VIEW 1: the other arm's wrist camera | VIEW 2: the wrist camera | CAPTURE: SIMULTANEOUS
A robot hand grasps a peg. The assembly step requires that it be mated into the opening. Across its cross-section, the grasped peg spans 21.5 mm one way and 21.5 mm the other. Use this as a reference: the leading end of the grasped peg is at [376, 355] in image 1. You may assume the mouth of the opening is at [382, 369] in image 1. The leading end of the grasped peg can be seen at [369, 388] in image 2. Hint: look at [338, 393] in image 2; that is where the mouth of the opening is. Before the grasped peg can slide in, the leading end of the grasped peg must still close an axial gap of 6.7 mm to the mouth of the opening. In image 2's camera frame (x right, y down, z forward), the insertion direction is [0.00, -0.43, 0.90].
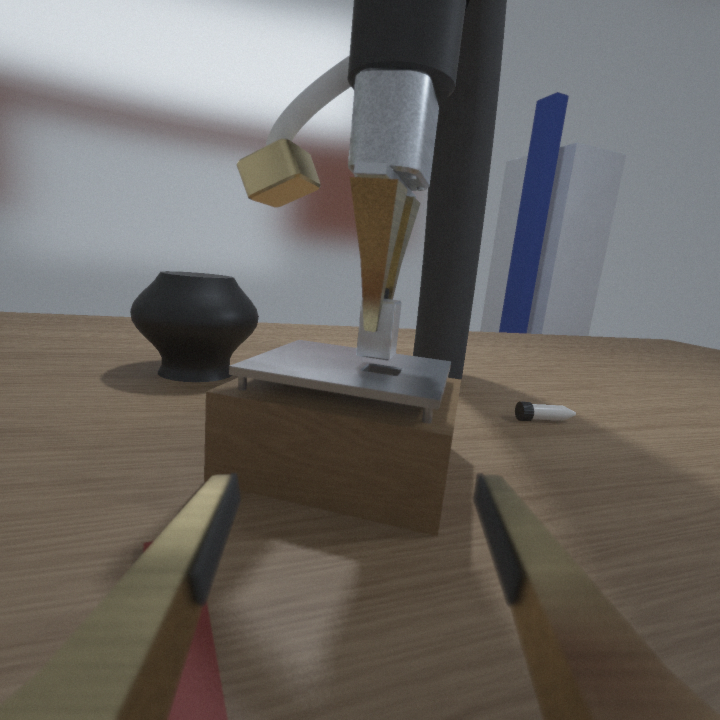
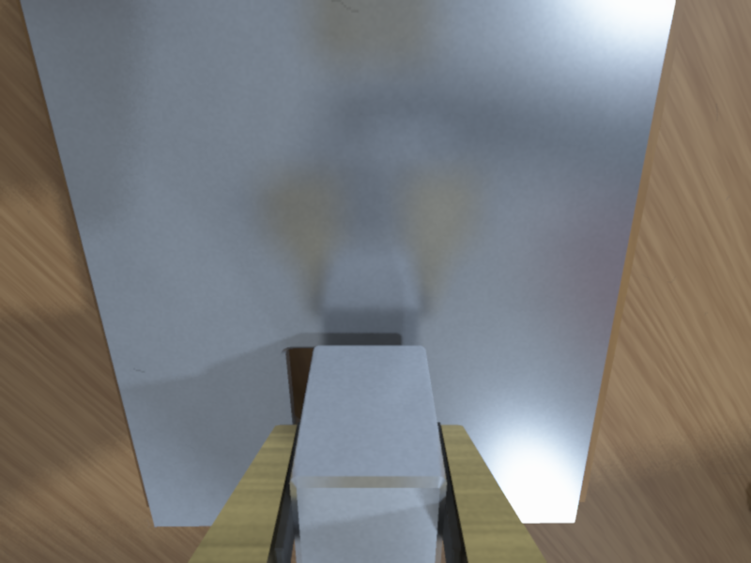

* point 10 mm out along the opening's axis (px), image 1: [383, 353]
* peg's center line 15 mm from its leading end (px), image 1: [378, 332]
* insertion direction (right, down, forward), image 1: [-0.10, 0.97, 0.21]
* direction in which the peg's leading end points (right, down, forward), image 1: [-0.10, 0.97, 0.21]
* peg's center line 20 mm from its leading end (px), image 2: [369, 460]
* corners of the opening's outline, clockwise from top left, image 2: [284, 351], [389, 349], [389, 432], [292, 433]
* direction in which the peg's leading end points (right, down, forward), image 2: [0.00, -0.43, 0.90]
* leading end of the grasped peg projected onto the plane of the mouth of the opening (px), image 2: [369, 369]
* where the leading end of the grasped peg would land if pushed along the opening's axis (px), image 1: [375, 365]
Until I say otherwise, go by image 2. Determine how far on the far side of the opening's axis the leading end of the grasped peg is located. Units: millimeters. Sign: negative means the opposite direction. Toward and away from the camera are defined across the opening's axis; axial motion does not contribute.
-6.5
